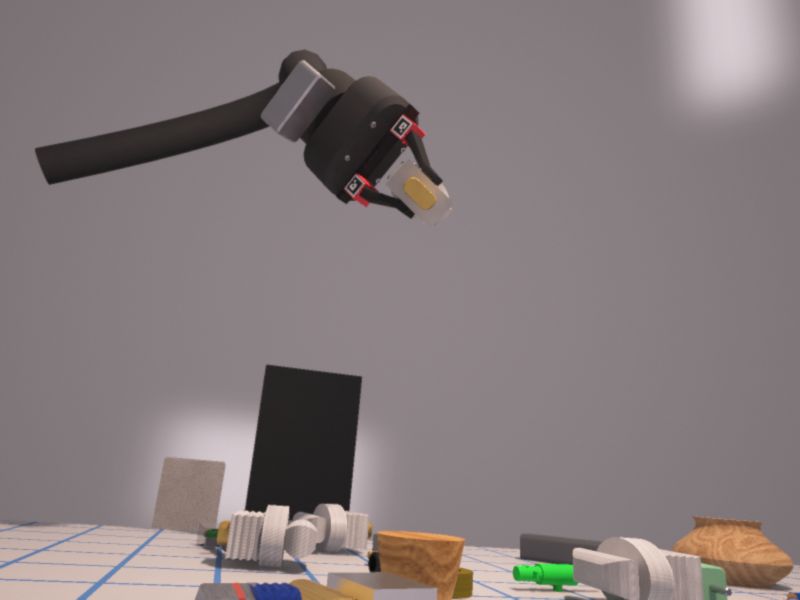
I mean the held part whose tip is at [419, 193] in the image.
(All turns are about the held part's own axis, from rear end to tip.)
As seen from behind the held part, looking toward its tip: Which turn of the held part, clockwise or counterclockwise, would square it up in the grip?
clockwise
